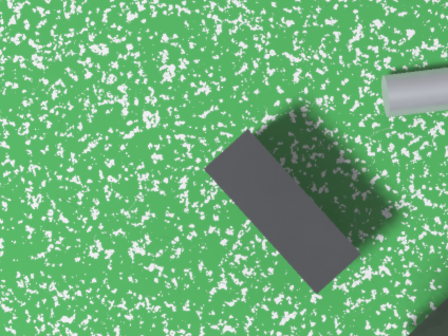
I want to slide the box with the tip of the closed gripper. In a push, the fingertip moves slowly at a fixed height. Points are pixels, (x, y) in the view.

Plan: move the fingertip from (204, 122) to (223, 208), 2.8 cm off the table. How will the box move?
It slides, and turns counterclockwise by about 15° (seen from above).
